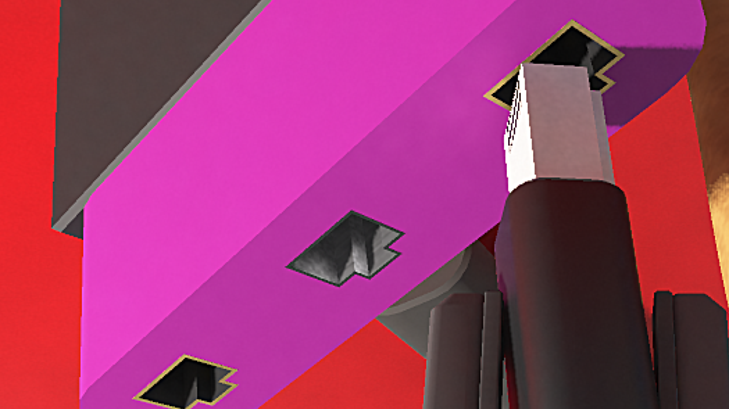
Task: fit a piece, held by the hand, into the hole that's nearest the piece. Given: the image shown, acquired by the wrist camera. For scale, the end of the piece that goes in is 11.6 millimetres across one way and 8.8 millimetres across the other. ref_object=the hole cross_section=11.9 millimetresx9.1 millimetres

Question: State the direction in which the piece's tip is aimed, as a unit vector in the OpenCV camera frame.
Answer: [-0.11, -0.88, 0.47]
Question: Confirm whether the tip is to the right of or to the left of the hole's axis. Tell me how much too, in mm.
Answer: Left, 2 mm
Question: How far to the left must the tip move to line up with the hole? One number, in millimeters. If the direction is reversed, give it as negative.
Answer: -2
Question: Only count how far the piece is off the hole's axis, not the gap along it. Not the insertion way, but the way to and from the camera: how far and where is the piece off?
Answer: 1 mm too far from the camera
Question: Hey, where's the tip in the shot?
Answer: (543, 102)
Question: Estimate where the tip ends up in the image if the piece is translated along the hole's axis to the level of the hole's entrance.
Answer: (540, 87)
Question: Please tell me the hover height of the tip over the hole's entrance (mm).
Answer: 2 mm
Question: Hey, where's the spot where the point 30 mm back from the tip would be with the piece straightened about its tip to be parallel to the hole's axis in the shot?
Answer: (598, 345)
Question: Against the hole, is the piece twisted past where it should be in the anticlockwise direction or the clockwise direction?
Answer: anticlockwise
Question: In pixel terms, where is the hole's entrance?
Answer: (553, 75)
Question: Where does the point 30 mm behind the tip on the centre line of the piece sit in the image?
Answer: (574, 352)
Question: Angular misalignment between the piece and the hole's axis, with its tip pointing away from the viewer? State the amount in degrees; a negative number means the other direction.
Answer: -1
